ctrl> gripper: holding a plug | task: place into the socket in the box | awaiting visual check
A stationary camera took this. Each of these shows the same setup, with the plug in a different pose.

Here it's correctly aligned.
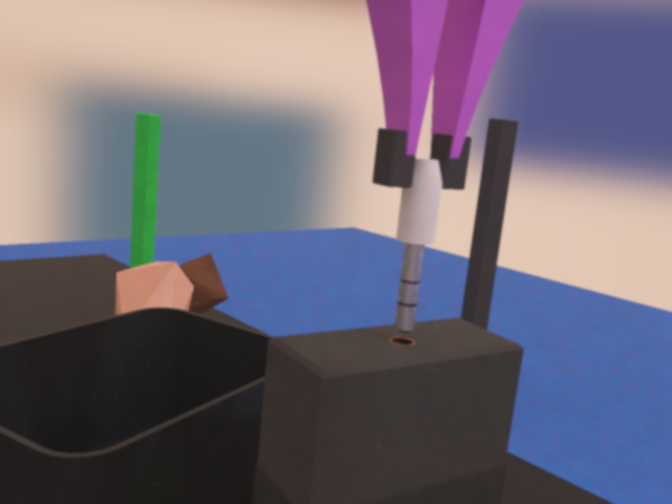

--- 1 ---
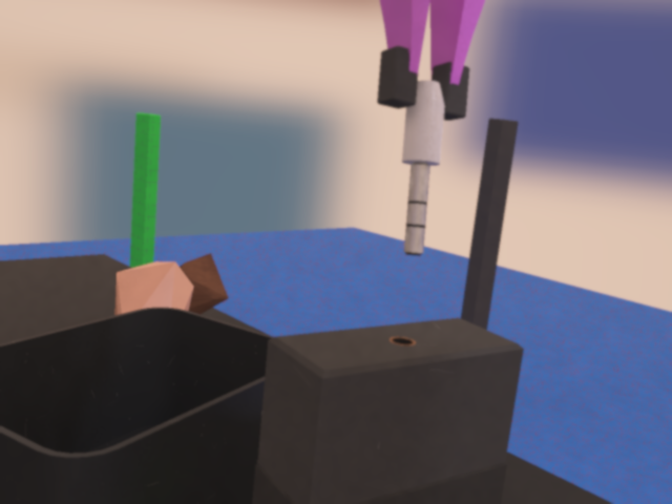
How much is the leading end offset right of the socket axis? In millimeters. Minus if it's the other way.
0.0
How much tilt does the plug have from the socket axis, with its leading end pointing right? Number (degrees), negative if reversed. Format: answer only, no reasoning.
3
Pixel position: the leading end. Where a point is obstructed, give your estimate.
(413, 255)

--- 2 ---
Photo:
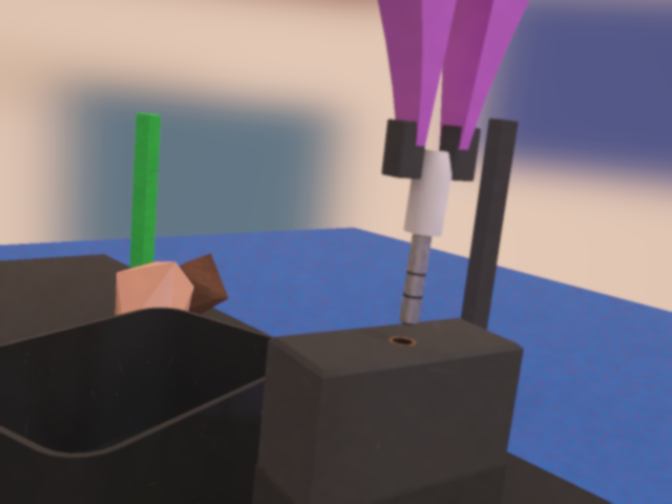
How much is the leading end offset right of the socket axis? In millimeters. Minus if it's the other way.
1.2
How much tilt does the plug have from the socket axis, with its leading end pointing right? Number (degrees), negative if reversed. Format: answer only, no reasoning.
-2
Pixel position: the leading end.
(408, 323)

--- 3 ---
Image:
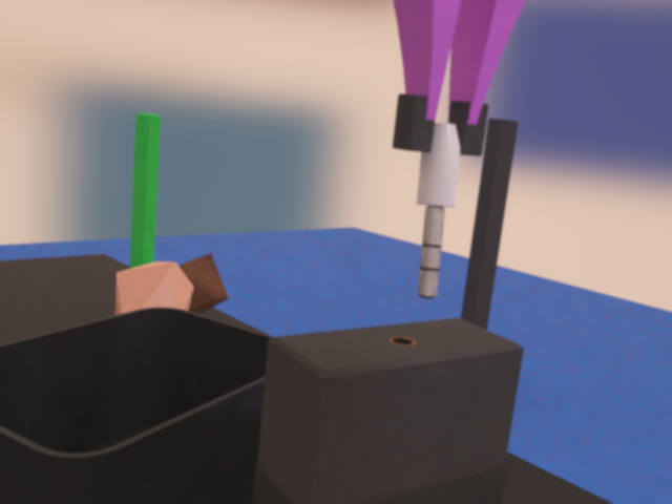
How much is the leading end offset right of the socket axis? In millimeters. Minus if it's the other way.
6.1
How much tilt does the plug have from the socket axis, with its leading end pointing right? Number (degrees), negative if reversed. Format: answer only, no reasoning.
2
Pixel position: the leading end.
(427, 297)

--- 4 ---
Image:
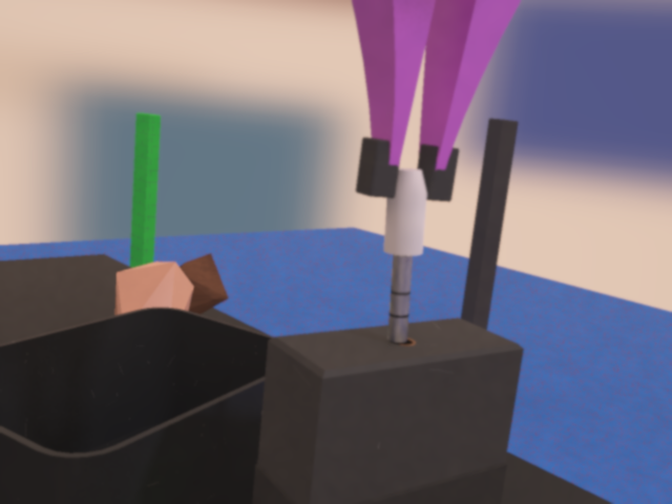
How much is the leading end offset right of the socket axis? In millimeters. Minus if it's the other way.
-1.7
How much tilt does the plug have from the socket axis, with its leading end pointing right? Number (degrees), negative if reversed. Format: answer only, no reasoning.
3
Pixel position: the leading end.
(397, 341)

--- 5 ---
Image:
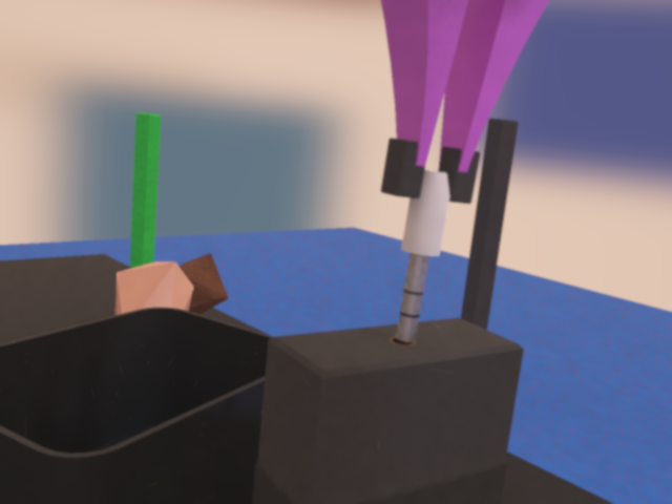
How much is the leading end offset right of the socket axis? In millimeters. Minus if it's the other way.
0.8
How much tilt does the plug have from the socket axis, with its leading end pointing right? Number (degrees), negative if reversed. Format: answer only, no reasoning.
-2
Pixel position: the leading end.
(404, 341)

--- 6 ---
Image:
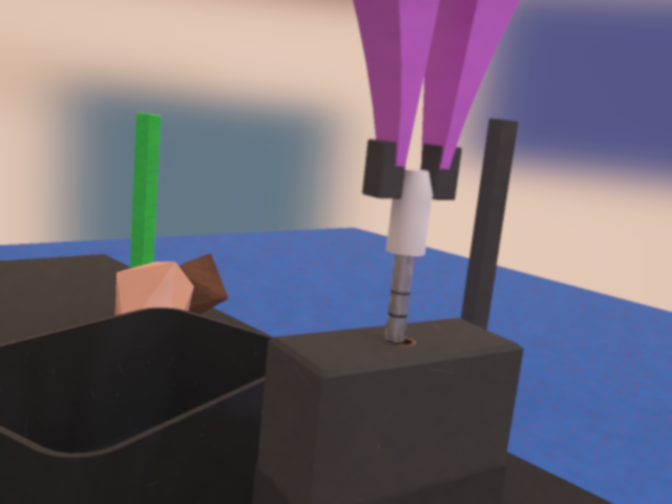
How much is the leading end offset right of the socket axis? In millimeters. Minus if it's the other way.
-2.6
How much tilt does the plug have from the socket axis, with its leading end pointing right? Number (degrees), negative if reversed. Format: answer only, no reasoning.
0
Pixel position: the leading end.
(394, 341)

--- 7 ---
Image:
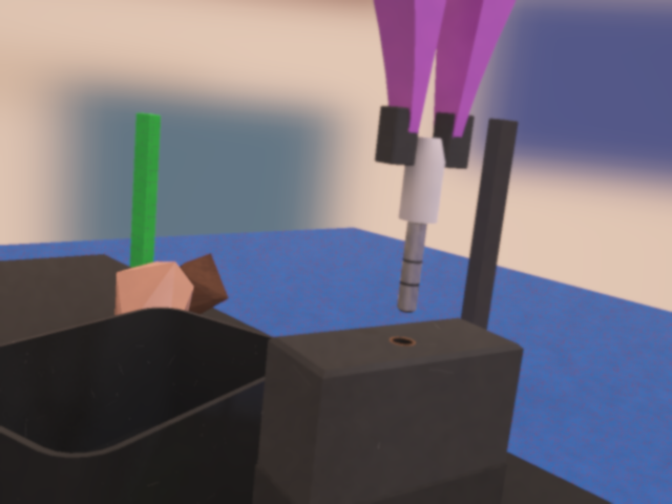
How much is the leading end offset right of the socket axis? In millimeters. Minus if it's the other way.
0.0
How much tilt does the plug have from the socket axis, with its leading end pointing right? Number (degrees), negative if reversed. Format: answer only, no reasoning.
0
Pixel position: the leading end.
(406, 310)
